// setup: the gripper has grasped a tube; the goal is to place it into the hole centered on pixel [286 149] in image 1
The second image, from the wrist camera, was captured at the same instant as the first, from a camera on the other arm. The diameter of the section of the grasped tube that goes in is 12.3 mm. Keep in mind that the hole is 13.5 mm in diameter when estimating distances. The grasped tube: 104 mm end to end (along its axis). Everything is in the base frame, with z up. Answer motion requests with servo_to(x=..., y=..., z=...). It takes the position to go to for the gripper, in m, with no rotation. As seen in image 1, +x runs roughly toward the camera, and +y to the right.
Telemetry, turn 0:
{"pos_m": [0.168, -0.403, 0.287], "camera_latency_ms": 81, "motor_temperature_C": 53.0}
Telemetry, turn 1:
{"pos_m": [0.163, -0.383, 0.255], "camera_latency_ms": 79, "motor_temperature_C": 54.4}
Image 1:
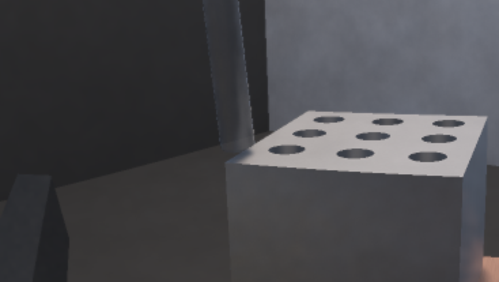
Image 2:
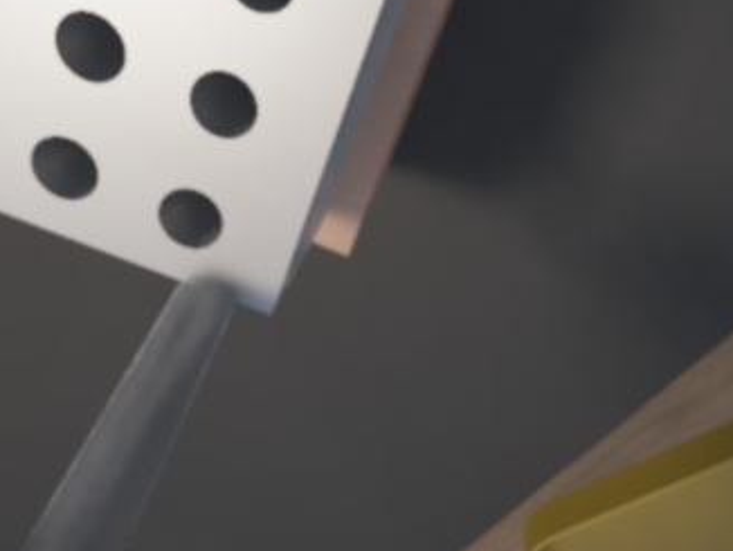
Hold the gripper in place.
servo_to(x=0.163, y=-0.383, z=0.255)

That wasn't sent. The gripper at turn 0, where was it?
[0.168, -0.403, 0.287]
